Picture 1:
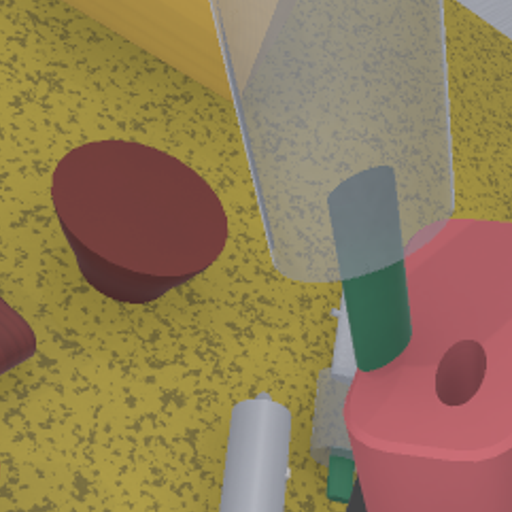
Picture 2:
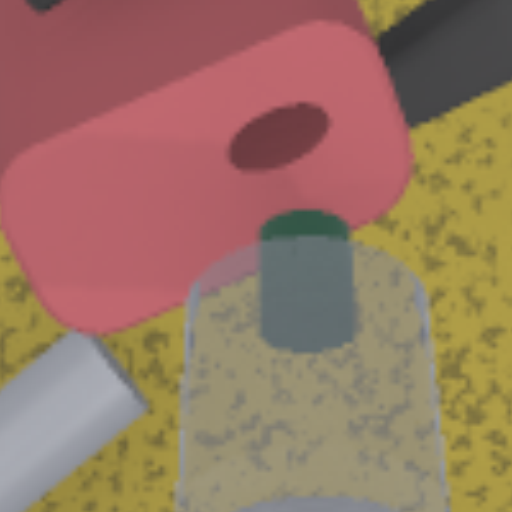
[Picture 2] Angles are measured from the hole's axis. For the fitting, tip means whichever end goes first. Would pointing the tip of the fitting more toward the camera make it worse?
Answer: Yes

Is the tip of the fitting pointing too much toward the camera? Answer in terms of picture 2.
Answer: Yes

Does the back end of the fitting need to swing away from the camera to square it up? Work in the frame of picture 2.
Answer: No

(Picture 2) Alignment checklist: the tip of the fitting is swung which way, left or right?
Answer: right

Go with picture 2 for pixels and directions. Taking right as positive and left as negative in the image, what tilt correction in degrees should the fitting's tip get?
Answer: -7°

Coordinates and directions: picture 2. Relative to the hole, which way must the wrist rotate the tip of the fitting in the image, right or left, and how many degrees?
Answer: Left, 7 degrees

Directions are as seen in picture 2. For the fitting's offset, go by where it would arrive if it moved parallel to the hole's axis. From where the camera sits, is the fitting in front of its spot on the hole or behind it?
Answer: behind

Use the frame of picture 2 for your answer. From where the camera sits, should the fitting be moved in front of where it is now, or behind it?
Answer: in front

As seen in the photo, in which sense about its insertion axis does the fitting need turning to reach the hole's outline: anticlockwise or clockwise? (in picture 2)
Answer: anticlockwise

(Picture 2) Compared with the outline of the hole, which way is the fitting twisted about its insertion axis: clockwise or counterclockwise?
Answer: It's twisted clockwise.
